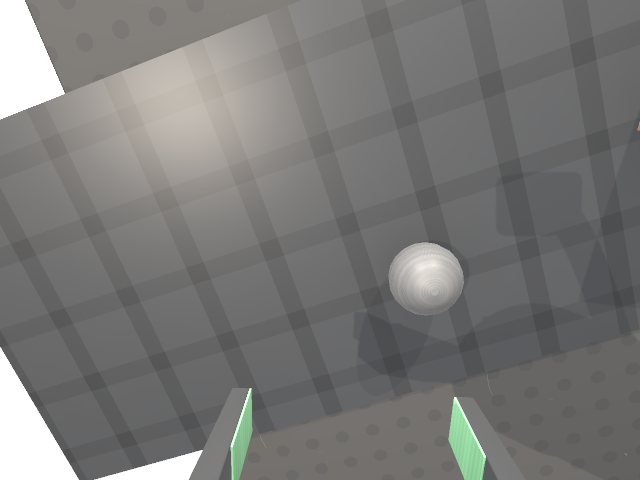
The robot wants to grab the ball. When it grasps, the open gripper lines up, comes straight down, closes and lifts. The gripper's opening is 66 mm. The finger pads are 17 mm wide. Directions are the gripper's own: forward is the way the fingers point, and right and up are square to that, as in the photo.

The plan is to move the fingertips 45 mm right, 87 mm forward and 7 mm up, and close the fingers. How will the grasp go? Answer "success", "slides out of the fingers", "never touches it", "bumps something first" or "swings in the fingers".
success

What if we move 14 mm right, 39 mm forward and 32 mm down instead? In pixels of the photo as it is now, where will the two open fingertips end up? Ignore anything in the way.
(301, 413) and (448, 420)

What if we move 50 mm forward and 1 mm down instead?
(273, 338) and (417, 344)

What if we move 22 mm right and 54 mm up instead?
(322, 256) and (546, 264)

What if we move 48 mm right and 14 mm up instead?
(399, 379) and (606, 387)
